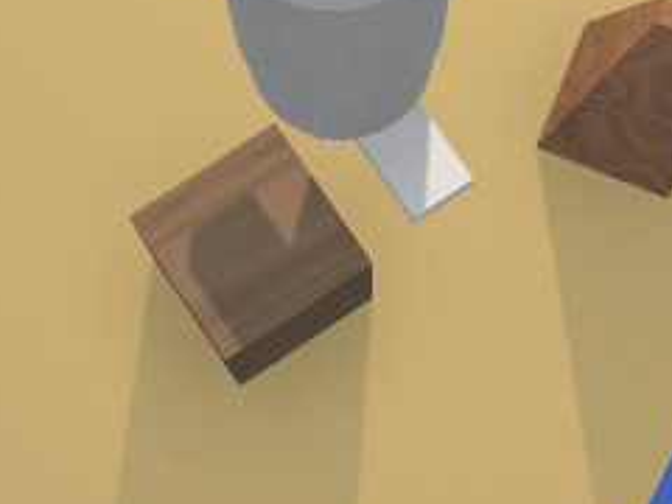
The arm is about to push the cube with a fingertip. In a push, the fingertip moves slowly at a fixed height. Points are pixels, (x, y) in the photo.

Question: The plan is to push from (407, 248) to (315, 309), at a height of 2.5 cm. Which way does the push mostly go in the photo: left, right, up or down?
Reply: left

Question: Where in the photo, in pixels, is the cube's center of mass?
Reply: (256, 260)

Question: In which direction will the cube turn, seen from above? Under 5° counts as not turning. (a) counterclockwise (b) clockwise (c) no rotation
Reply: b
